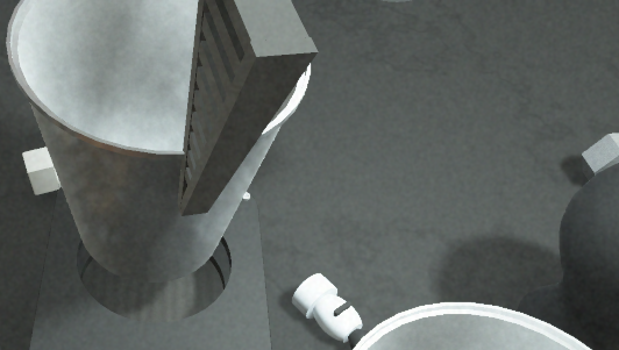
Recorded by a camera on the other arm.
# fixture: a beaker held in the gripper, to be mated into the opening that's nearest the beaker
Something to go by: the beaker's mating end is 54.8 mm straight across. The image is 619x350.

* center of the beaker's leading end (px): x=150, y=221
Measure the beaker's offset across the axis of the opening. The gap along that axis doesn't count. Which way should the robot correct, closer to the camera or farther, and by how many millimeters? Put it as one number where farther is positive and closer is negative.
-8 mm
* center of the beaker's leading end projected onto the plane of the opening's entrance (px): x=149, y=240
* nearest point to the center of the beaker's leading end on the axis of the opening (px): x=156, y=238
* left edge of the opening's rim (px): x=77, y=252
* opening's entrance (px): x=155, y=257
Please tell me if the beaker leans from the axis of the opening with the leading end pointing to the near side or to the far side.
far side
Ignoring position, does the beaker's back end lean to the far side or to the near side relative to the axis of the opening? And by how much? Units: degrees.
near side, 6 deg
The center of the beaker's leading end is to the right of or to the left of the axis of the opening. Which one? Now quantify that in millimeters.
left, 3 mm
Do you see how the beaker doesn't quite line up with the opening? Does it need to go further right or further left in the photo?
It needs to go further right.
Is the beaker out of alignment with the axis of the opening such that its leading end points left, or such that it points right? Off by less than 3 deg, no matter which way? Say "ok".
ok
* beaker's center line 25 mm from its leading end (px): x=153, y=179
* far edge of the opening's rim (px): x=158, y=201
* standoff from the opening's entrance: 11 mm
